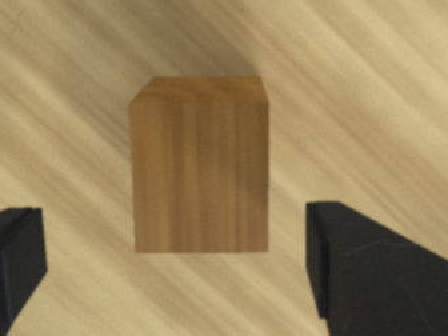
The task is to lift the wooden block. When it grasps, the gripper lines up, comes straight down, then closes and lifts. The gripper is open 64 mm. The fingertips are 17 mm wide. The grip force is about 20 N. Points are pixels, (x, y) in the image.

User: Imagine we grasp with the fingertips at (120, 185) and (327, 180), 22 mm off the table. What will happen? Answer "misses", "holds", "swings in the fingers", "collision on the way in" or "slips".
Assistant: holds
